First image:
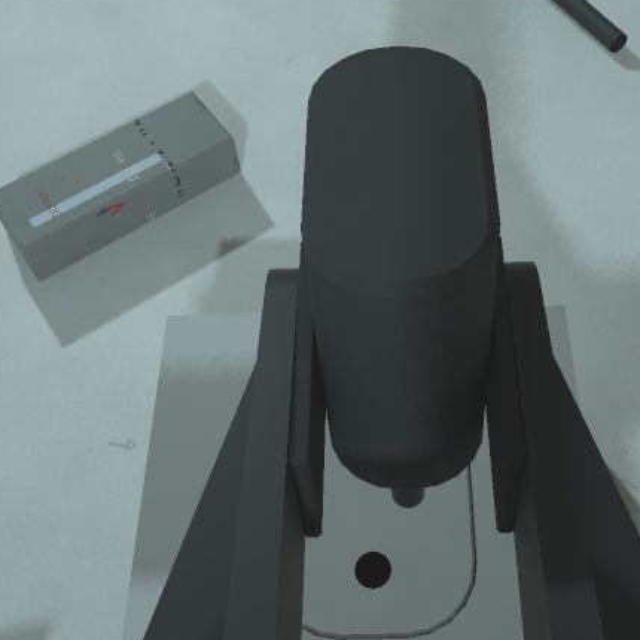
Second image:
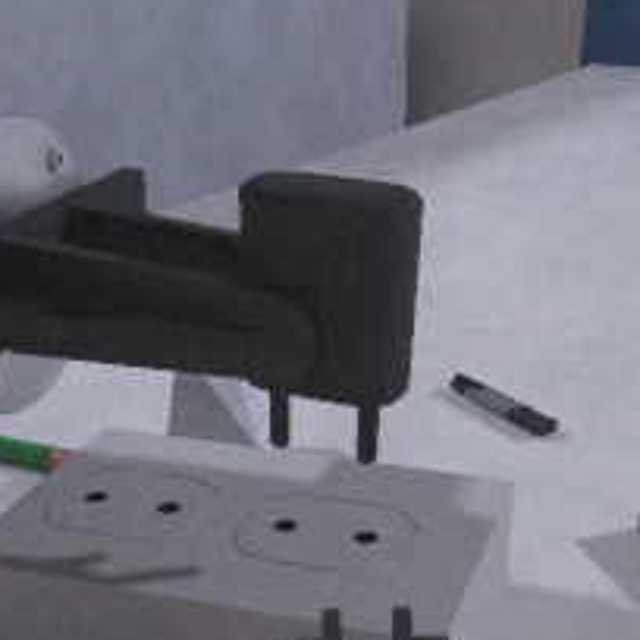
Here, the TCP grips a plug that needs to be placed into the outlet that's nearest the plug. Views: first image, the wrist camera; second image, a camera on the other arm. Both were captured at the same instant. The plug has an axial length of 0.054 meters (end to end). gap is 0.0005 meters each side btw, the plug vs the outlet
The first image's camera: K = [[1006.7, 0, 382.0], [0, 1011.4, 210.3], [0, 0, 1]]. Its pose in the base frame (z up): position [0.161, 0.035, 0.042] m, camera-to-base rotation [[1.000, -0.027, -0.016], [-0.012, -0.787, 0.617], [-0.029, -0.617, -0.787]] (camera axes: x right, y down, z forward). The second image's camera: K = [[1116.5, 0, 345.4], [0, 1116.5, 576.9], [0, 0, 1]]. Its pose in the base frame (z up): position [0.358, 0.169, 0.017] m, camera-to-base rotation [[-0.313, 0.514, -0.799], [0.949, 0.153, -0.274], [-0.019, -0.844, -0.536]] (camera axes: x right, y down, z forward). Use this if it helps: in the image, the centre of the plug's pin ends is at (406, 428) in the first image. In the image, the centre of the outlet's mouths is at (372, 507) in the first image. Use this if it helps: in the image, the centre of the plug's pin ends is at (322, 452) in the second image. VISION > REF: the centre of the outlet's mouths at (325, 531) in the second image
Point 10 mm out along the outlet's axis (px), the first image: (370, 480)
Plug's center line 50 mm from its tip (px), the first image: (399, 176)
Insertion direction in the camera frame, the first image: [0.03, 0.62, 0.79]
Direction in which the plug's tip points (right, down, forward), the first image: [0.03, 0.66, 0.75]
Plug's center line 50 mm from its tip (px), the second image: (330, 207)
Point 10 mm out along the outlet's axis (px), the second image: (323, 491)
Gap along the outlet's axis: 22.3 mm
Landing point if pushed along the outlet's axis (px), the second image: (325, 544)
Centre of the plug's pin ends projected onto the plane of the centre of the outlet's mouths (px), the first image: (407, 493)
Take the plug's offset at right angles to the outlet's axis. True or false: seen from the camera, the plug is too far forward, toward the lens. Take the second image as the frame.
True
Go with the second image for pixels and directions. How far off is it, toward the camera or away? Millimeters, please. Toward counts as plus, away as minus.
+5.8 mm
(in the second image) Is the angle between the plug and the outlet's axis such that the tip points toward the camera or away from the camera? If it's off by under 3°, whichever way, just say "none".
none
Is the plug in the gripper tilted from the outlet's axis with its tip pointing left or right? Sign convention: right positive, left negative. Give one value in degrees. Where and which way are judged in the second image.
-3
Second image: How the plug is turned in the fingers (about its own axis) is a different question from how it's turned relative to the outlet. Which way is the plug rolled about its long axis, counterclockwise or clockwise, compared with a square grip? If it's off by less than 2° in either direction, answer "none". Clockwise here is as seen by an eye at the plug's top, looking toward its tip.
none
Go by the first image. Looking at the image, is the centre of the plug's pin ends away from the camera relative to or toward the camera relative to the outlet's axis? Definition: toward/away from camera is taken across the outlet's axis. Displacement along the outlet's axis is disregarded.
Away
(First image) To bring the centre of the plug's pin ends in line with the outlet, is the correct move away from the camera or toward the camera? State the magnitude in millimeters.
Toward, 1.8 mm
